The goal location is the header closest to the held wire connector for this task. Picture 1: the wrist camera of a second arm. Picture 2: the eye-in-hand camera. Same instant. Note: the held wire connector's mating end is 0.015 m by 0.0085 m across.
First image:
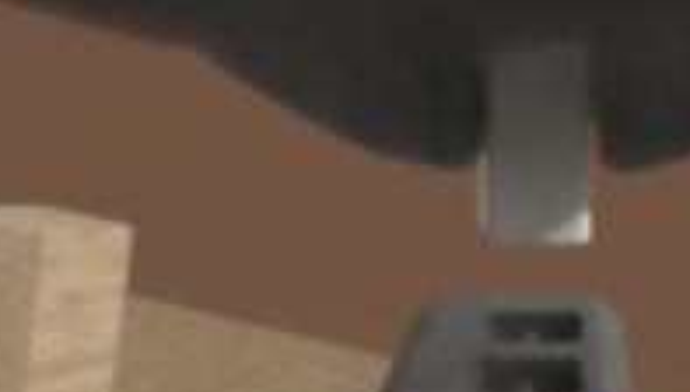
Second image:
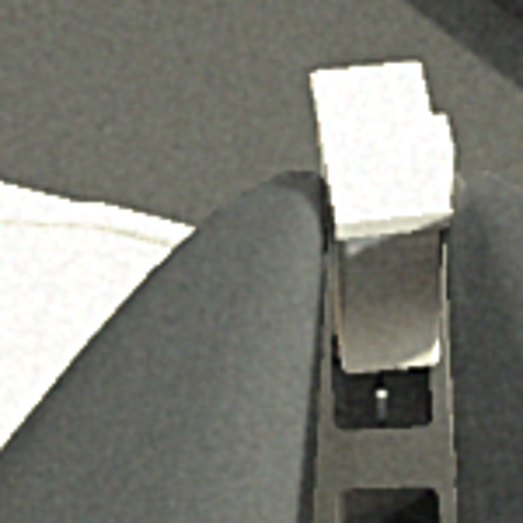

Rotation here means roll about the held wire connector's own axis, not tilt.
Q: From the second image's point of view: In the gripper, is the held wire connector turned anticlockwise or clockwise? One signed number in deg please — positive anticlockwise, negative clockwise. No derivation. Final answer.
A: +8.3
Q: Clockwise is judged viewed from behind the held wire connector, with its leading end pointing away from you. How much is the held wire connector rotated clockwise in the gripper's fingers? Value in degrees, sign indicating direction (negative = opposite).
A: -8.3
